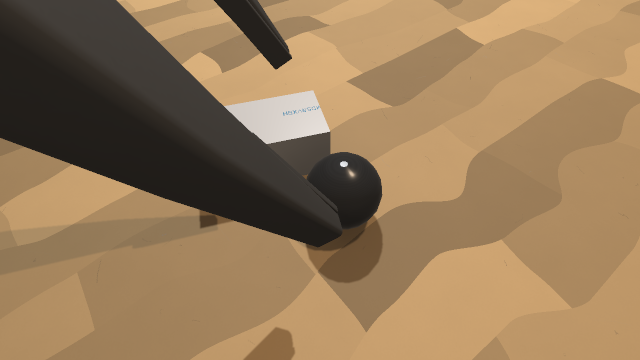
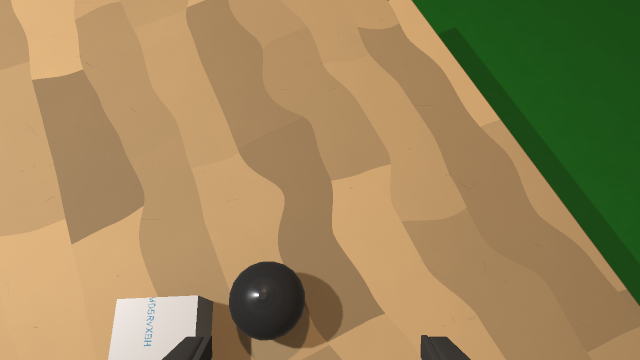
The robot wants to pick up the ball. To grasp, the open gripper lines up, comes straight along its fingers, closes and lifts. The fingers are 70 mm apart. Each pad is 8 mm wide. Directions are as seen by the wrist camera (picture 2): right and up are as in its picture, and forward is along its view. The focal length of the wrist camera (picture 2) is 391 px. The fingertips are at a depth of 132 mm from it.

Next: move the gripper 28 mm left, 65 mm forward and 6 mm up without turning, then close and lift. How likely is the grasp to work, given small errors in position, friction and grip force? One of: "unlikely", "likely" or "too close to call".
too close to call
